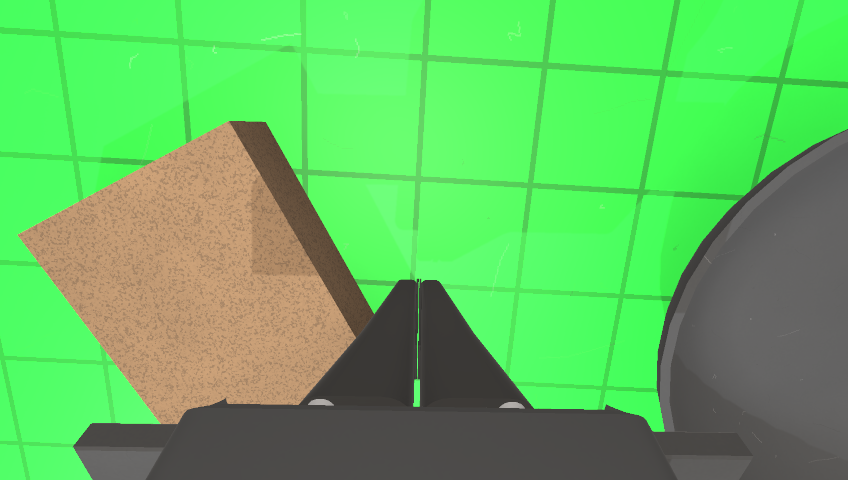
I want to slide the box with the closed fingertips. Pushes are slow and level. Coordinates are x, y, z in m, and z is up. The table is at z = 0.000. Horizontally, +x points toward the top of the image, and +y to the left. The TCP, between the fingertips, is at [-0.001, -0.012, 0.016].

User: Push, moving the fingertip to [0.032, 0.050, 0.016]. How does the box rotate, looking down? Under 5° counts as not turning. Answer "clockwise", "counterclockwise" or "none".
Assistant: counterclockwise

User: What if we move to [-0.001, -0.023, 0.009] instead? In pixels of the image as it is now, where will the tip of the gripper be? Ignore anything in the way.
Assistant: [449, 286]
